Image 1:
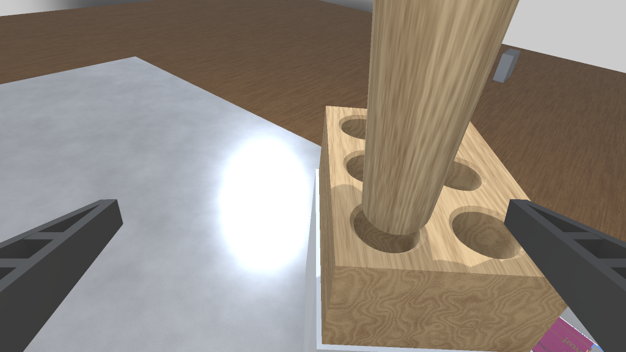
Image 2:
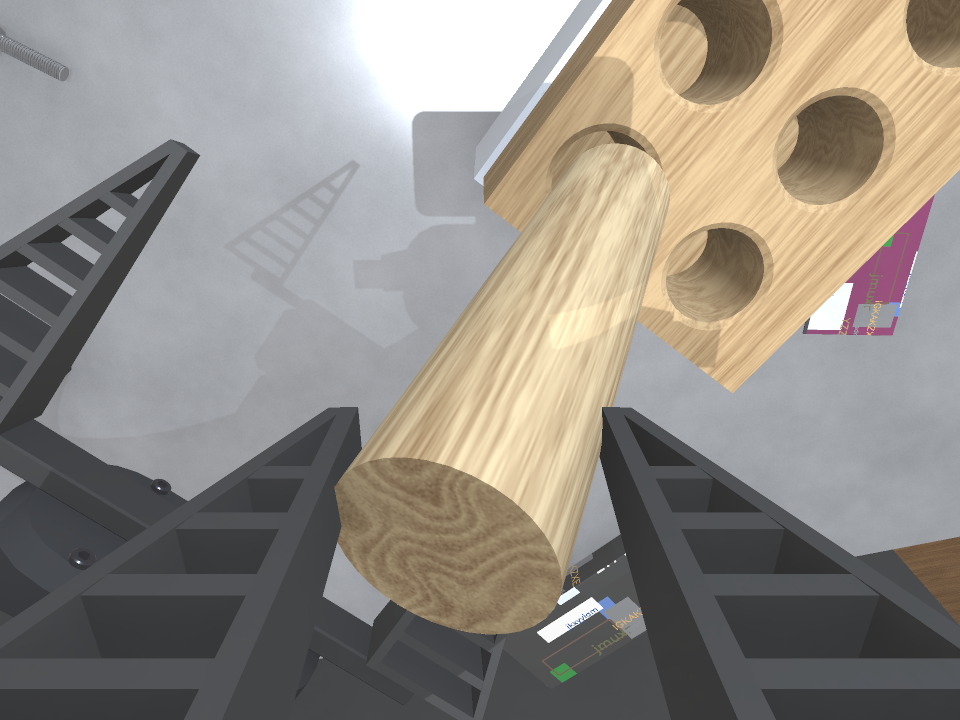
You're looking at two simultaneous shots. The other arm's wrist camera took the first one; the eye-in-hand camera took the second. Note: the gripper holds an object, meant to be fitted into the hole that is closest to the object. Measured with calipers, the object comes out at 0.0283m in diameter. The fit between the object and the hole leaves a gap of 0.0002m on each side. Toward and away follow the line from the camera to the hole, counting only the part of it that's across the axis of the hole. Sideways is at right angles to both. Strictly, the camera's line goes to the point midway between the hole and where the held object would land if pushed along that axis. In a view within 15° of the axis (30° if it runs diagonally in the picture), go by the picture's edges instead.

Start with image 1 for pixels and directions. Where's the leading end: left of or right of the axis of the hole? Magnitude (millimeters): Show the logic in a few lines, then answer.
Leading end at [396, 202], hole at [387, 224]
Gap along the axis ≈ 13.1 mm
Pushed straight in, it lands at [390, 226]
Its miss has a component of 2.9 px right
Scale that way ≈ 2.4 px/mm
Offset = 2.9 / 2.4 = 1.2 mm
Answer: Right, 1.2 mm
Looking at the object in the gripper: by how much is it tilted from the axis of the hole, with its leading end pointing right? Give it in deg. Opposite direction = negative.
2
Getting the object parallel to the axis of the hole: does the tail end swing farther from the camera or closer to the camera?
Farther
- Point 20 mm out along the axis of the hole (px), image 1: [397, 188]
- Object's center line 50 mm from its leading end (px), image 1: [415, 118]
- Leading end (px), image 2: [613, 199]
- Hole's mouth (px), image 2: [604, 186]
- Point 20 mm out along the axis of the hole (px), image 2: [618, 198]
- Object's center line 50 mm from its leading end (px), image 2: [571, 284]
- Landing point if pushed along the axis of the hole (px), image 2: [604, 191]
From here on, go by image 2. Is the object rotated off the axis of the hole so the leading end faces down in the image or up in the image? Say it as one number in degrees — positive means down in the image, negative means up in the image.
-10
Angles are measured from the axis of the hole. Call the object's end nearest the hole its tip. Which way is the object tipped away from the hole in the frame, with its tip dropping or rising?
rising
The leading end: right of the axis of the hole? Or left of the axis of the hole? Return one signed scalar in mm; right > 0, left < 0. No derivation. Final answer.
0.2
